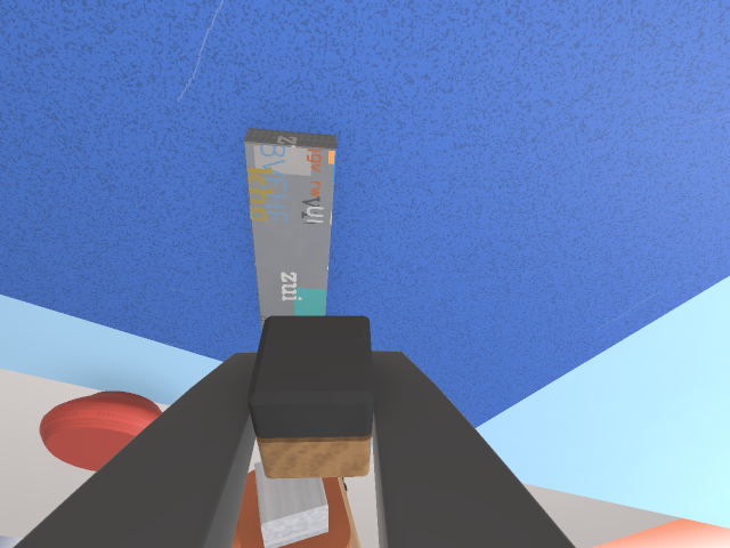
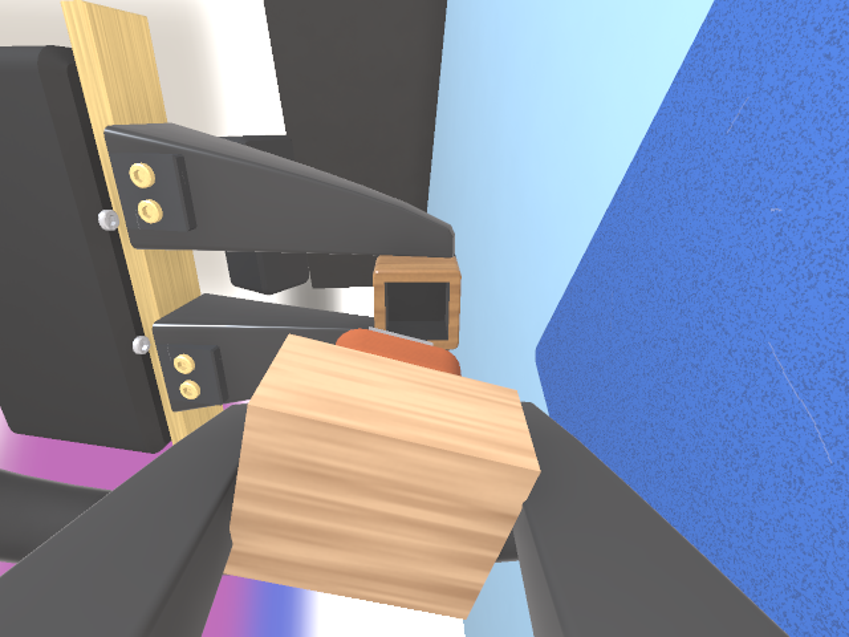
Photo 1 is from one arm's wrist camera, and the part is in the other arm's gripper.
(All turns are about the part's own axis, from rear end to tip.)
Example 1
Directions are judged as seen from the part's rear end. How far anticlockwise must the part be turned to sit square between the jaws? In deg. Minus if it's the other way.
15

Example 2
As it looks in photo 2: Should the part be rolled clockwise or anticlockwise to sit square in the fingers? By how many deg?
15° anticlockwise
